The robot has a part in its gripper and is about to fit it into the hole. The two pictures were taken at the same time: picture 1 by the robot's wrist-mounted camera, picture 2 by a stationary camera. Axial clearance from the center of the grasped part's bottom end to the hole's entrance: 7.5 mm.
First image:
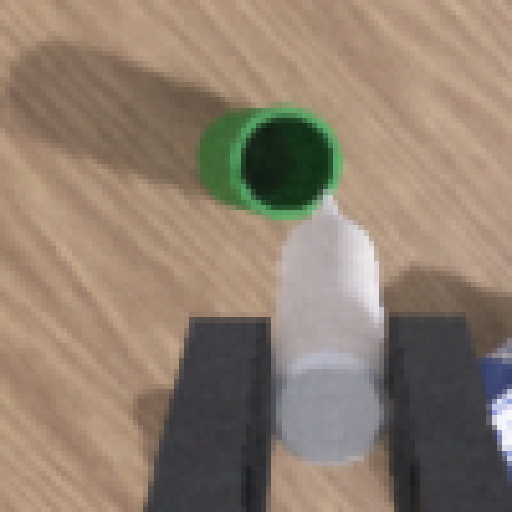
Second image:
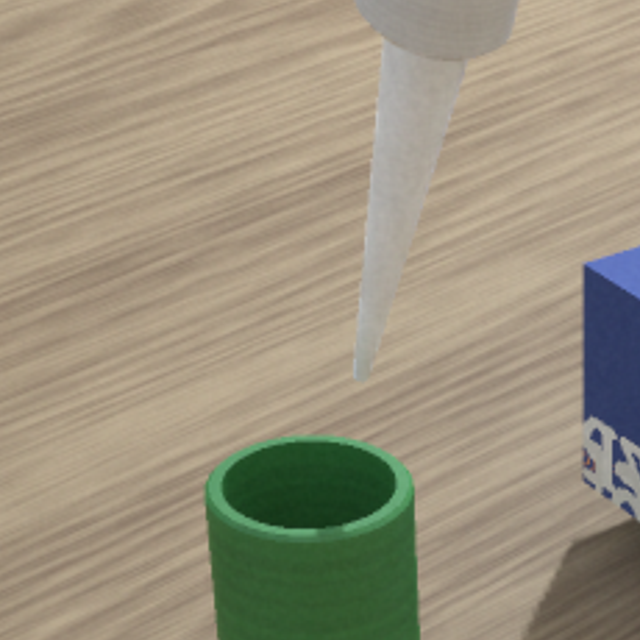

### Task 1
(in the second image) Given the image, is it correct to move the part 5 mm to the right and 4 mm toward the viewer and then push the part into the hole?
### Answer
Not yet. That move goes the wrong way. Swing the part's rear end 11° to the left and 12° away from the viewer, pivoting on its tip. Move the part 5 mm to the left and 4 mm toward the viewer. Then guide it straight in.
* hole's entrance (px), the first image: [286, 163]
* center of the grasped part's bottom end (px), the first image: [326, 195]
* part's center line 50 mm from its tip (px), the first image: [327, 294]
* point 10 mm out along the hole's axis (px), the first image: [300, 164]
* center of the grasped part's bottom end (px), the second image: [360, 376]
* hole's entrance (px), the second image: [309, 483]
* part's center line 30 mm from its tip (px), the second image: [421, 69]
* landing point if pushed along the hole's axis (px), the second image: [365, 455]
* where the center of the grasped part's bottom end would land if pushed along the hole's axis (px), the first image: [316, 193]
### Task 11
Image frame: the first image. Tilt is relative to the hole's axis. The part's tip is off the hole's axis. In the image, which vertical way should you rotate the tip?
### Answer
Down
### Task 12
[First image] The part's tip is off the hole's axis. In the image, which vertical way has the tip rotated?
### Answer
Up
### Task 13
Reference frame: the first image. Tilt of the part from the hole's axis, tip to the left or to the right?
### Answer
right
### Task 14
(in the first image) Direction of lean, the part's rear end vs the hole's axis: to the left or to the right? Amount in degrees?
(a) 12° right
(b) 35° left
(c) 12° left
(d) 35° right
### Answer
c
